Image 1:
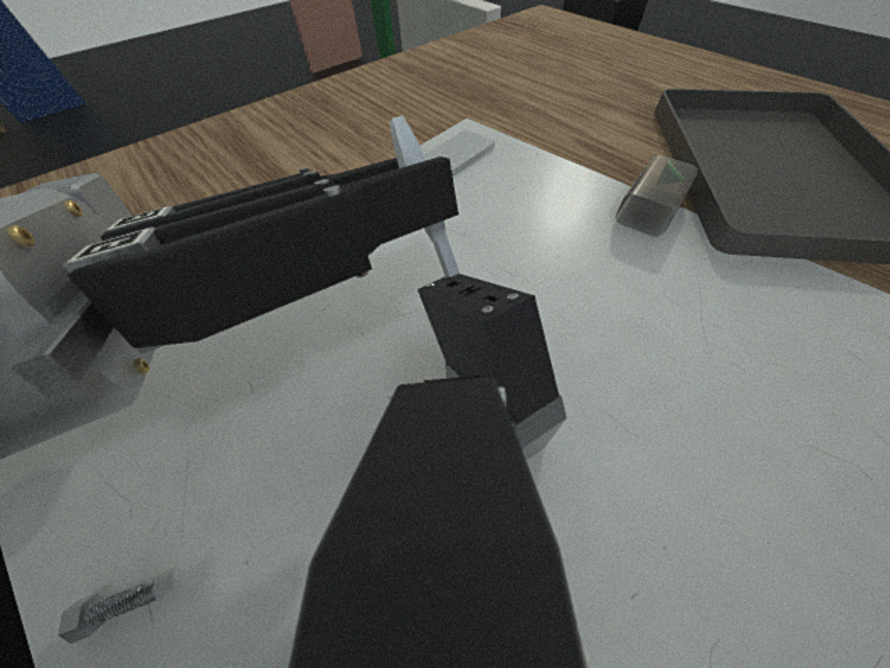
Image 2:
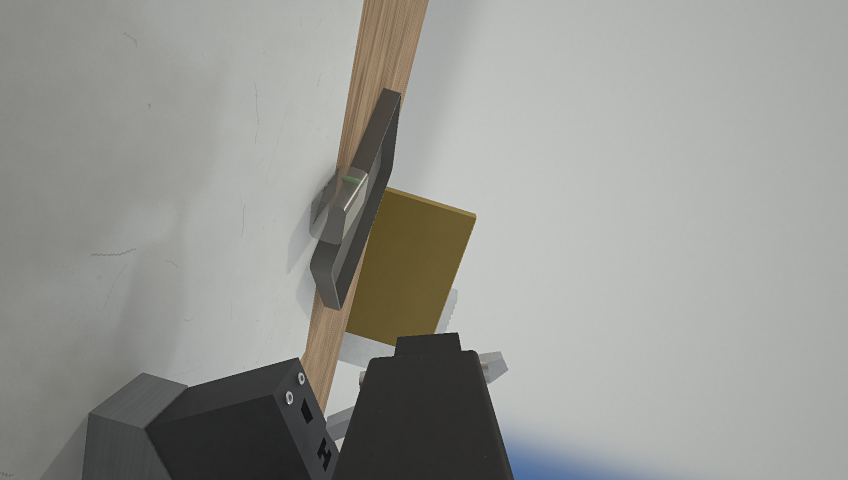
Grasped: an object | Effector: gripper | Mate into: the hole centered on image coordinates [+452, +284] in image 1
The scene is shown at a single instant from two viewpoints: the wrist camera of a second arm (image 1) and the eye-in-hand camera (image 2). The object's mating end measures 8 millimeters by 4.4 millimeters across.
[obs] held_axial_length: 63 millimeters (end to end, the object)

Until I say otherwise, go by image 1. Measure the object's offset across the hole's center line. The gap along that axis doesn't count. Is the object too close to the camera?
Yes.
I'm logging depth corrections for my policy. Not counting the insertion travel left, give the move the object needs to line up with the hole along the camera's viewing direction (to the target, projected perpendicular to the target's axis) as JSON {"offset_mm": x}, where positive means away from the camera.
{"offset_mm": 8}
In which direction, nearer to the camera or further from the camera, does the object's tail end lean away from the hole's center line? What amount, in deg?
further, 7°
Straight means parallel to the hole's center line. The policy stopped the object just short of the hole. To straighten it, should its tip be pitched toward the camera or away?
Its tip should be pitched away from the camera.
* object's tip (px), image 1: (451, 275)
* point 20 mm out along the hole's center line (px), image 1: (437, 242)
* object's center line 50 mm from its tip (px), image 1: (408, 154)
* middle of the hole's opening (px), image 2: (306, 412)
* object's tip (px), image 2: (330, 430)
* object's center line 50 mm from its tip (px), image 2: (467, 375)
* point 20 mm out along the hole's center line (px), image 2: (361, 398)
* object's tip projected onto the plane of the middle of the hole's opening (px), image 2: (313, 435)
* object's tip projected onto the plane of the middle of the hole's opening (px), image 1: (456, 288)
